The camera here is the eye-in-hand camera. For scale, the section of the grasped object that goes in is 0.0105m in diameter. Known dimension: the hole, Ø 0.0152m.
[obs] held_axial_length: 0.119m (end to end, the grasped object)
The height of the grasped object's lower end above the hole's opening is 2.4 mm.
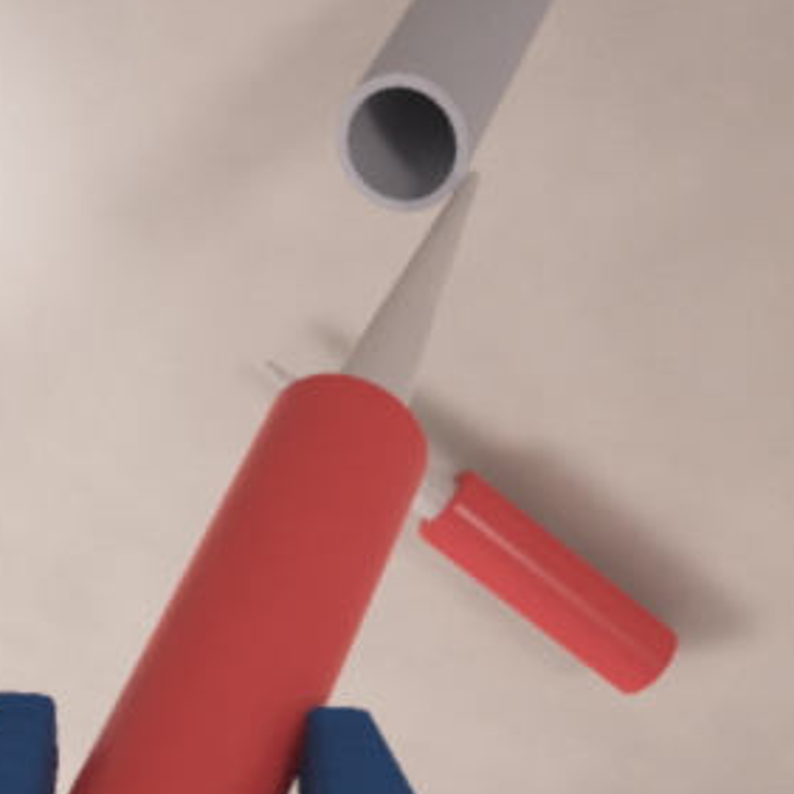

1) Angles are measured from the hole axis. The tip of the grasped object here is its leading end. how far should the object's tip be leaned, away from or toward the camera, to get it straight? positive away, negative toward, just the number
+3°
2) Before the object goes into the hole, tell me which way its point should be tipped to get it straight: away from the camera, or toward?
Away
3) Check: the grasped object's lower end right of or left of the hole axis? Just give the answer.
right
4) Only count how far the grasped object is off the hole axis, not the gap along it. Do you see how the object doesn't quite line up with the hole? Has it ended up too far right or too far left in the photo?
It's ended up too far right.
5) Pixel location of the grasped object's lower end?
[472, 177]
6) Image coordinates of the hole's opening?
[401, 145]
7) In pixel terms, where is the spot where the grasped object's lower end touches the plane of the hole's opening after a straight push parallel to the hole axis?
[477, 168]
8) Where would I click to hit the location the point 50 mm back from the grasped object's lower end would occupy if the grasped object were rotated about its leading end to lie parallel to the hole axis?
[355, 406]
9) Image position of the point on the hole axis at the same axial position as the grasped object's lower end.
[396, 154]
